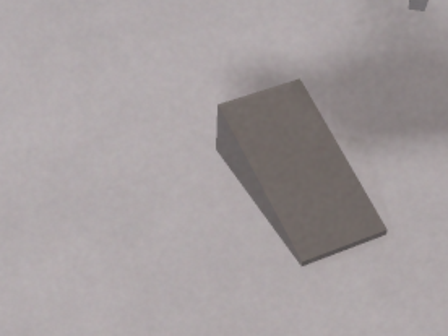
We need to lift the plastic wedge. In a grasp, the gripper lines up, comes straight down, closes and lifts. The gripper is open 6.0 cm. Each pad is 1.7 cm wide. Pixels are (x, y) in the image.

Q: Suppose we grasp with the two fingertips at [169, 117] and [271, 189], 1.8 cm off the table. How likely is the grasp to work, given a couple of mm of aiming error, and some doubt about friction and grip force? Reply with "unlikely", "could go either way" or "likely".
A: unlikely
